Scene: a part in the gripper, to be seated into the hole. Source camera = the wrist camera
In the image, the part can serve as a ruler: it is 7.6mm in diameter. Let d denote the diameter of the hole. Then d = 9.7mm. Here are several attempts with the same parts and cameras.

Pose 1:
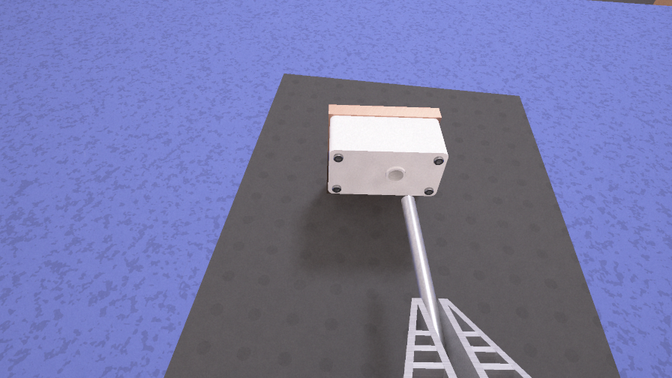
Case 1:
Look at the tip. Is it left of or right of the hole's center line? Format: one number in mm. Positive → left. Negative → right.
-4.8

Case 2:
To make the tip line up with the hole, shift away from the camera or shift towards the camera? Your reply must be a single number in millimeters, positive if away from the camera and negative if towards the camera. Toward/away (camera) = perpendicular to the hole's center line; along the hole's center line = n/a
2.7

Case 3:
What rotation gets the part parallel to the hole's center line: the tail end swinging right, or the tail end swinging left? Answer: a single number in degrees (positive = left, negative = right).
2

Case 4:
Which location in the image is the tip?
(407, 200)

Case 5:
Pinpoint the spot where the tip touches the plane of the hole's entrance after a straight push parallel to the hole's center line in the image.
(403, 171)

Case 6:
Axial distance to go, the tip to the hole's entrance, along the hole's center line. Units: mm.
23.3 mm

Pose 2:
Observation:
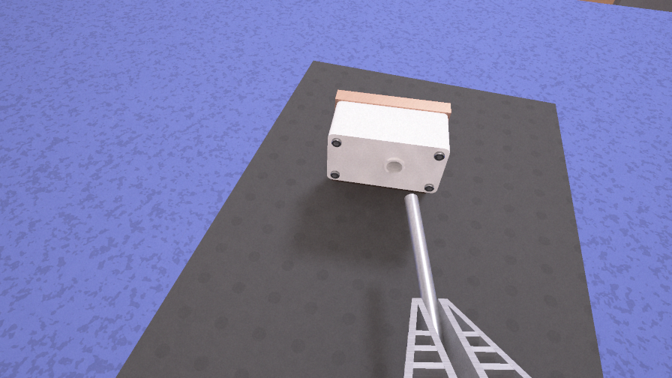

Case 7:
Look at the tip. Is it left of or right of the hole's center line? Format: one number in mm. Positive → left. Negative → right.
-10.7

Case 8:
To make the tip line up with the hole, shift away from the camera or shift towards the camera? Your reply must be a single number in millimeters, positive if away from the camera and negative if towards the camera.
-3.0

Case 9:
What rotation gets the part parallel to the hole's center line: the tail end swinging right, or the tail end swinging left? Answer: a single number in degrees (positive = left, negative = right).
9

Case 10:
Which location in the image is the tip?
(411, 198)

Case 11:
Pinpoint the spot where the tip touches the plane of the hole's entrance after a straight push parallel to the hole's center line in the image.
(412, 171)

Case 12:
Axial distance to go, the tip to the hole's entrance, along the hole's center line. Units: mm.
21.7 mm

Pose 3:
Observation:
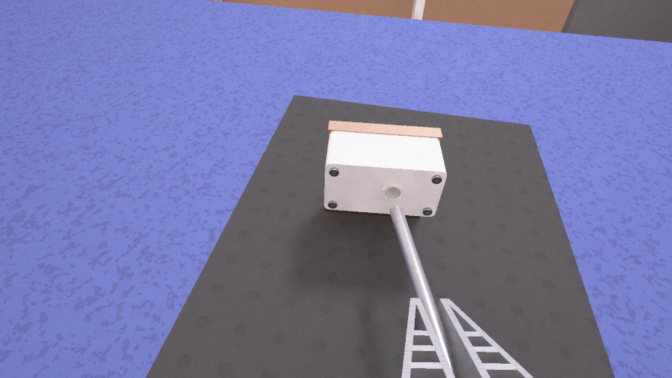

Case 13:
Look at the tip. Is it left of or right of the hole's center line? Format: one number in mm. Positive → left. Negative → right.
-1.3

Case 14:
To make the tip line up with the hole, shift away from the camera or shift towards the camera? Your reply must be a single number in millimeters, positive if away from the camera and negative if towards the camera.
-2.4

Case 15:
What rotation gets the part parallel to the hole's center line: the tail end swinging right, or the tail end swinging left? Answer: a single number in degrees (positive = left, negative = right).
10

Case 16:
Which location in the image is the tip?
(395, 210)

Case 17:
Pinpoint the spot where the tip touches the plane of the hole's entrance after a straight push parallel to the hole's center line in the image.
(395, 196)

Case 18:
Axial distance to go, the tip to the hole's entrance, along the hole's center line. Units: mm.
12.1 mm

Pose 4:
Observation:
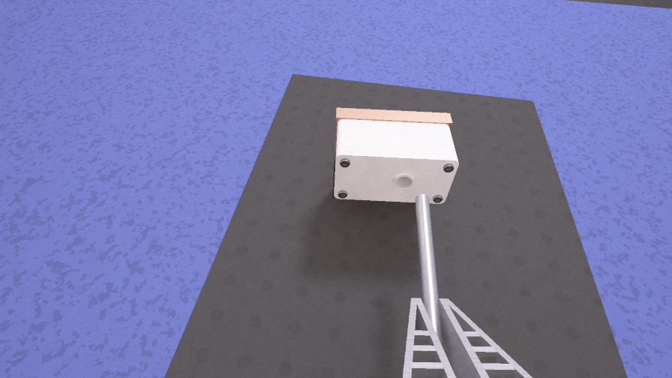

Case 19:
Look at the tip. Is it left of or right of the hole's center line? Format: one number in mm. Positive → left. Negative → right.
-9.0

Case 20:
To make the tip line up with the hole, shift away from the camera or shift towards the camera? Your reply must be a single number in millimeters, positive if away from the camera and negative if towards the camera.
0.9

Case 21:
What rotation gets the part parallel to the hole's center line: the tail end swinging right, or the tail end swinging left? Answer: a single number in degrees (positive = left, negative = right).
-3

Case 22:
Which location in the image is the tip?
(421, 198)

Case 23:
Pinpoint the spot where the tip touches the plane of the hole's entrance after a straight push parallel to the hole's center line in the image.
(418, 179)

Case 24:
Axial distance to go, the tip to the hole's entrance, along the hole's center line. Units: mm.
15.3 mm

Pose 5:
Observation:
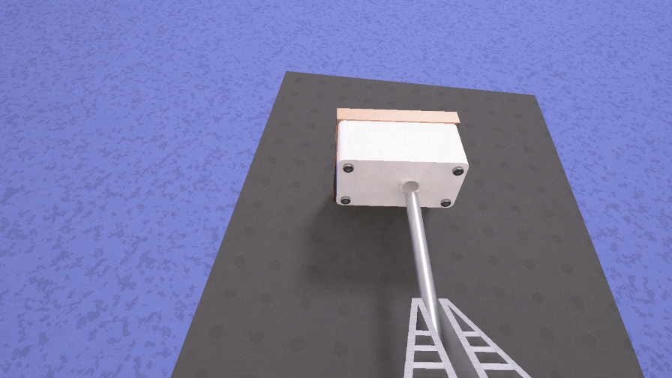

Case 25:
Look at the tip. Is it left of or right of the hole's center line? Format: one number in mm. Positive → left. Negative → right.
0.3

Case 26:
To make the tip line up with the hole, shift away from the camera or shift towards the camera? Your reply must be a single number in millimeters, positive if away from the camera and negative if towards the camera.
-2.6

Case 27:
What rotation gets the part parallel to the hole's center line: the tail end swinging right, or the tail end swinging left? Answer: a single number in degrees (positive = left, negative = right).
0

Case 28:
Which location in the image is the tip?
(411, 195)

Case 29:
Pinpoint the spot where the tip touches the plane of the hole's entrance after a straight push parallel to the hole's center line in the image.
(410, 189)

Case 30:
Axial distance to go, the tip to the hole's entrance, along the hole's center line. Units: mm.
4.6 mm

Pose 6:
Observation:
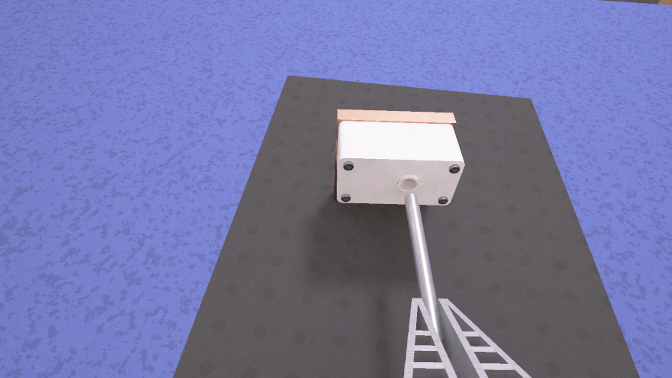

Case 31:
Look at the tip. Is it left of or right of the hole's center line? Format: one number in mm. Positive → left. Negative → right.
0.0

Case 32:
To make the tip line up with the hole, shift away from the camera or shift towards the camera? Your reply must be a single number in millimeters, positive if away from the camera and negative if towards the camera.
0.0

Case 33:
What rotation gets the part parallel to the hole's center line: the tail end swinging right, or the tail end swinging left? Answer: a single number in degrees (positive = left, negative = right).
0

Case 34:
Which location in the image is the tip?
(411, 198)

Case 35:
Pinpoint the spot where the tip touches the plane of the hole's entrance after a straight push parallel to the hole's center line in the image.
(408, 184)

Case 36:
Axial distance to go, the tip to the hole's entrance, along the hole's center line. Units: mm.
10.8 mm

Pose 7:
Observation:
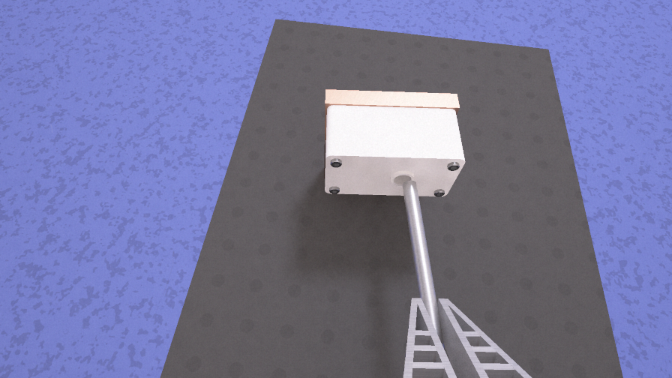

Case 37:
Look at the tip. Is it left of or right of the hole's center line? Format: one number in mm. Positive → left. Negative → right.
-3.4

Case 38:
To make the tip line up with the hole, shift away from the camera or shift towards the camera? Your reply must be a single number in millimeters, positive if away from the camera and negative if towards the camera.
-2.5

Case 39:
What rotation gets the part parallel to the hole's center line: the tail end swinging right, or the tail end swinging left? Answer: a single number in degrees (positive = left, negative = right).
3

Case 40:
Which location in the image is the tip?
(409, 184)

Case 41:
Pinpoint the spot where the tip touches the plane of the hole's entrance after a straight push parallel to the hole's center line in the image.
(409, 181)

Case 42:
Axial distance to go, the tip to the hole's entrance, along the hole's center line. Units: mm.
1.6 mm

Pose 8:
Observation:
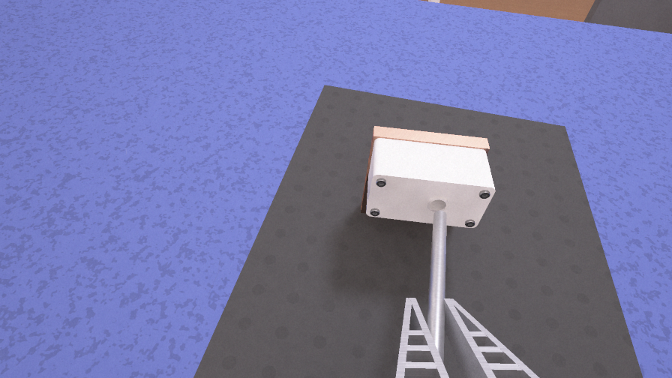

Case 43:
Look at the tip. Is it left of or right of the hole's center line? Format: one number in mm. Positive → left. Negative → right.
-0.7

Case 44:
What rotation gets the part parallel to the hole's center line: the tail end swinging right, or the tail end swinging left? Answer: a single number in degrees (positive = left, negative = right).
-5

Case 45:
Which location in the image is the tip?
(440, 215)

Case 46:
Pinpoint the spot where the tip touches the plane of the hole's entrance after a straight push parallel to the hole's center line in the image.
(439, 205)

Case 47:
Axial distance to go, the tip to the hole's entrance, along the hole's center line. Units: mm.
8.1 mm
